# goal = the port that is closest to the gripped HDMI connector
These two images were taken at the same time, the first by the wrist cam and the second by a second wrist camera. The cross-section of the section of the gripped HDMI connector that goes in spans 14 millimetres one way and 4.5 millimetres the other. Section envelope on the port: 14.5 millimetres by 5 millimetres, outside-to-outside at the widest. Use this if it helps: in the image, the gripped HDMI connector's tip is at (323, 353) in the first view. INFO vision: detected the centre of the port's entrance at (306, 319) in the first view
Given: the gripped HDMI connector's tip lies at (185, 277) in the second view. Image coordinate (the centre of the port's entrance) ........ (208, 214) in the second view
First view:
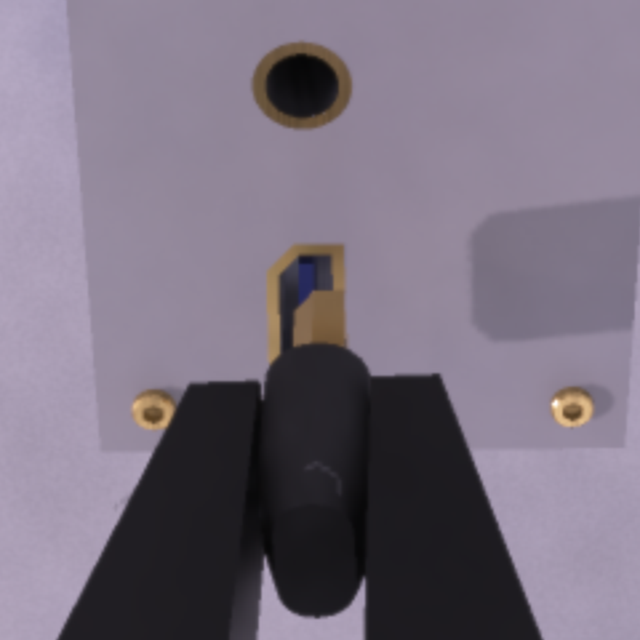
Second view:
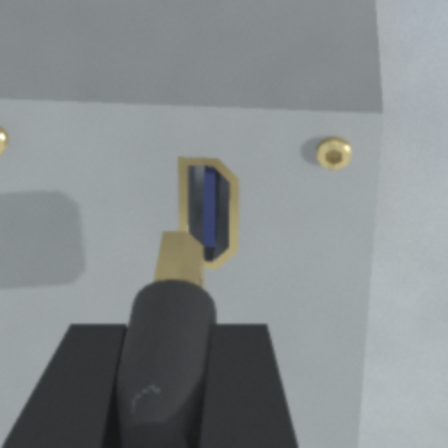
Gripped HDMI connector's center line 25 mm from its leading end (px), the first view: (315, 549)
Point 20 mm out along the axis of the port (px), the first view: (296, 459)
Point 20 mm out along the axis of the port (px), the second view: (192, 334)
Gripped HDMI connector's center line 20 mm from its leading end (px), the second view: (164, 412)
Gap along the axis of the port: 8.6 mm
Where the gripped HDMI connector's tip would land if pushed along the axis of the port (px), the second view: (193, 229)
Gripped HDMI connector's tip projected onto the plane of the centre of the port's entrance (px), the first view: (326, 297)

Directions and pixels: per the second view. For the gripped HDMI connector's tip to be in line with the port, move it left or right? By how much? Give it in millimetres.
Right, 1.6 mm

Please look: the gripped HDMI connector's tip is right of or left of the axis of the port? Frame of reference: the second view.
Left

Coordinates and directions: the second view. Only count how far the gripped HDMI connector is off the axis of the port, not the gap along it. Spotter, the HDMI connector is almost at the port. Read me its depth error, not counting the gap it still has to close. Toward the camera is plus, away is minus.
-2.6 mm

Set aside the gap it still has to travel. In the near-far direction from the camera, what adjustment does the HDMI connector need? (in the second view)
Move it nearer the camera.

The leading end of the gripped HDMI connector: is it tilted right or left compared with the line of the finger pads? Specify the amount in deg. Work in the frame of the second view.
Right, 1 degree

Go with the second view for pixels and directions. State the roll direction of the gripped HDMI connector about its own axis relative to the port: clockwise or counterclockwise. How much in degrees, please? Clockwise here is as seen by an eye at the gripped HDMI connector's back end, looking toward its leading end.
Counterclockwise, 2 degrees

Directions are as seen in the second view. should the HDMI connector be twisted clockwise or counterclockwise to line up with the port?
clockwise

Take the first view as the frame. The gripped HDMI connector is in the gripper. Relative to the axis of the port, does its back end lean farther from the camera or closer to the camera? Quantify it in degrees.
0 degrees
